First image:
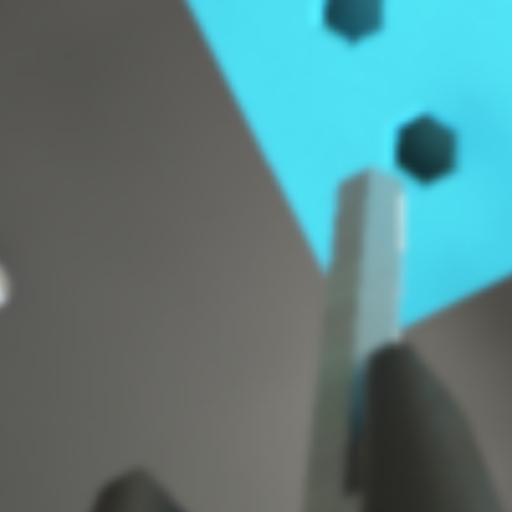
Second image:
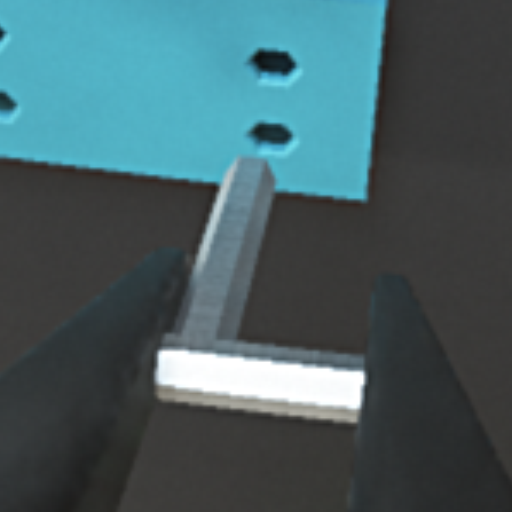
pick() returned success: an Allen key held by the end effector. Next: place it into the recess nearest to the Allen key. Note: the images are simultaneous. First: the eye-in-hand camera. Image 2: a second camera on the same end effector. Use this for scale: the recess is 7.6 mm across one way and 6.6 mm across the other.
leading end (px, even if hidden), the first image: (371, 195)
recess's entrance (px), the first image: (421, 148)
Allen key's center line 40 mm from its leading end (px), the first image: (349, 467)
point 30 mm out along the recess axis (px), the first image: (334, 178)
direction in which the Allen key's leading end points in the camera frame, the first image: [0.05, -0.45, 0.89]
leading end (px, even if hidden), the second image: (251, 176)
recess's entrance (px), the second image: (273, 68)
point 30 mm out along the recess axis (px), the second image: (242, 235)
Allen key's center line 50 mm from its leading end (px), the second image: (194, 369)
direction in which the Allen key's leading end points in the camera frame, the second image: [0.00, -0.36, 0.93]
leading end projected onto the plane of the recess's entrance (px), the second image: (274, 55)
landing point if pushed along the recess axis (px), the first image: (432, 172)

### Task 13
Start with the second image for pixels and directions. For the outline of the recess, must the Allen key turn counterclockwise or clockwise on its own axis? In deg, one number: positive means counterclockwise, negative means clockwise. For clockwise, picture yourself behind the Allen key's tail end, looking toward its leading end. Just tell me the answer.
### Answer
0

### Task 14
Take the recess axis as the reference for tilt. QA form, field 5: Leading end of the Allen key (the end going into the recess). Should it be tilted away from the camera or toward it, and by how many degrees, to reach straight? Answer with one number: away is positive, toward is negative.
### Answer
-28°

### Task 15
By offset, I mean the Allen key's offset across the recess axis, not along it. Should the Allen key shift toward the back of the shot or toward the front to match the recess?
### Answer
Toward the back

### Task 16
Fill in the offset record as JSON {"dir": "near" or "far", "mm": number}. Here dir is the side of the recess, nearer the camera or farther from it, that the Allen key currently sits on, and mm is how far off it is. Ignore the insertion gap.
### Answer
{"dir": "near", "mm": 2.6}

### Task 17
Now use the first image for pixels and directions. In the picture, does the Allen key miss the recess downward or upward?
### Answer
It misses downward in the picture.

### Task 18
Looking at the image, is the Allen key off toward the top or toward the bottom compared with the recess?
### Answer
It's off toward the bottom of the image.
